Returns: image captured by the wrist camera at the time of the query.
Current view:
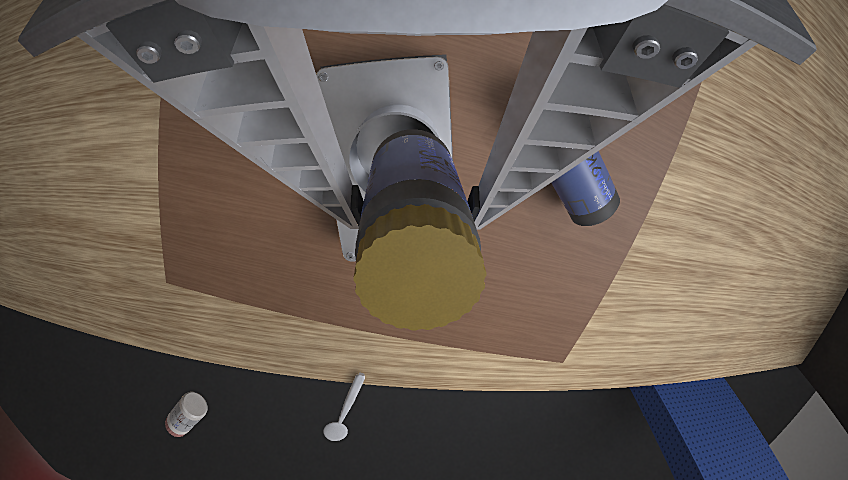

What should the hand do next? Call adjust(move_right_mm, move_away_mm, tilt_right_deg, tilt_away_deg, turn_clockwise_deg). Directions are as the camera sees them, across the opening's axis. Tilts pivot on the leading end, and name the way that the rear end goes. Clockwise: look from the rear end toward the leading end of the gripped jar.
adjust(-8.6, 0.2, -1, -4, 0)
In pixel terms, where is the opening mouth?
(395, 160)
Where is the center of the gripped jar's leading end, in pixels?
(412, 166)
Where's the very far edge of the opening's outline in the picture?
(393, 203)
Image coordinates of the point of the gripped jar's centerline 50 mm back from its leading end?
(415, 213)
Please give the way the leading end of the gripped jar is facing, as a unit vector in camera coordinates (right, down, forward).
[-0.06, -0.56, 0.83]
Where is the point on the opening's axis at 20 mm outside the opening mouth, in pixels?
(394, 171)
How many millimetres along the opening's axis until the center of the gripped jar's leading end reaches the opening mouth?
11 mm
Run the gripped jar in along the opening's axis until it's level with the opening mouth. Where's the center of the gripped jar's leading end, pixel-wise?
(412, 160)
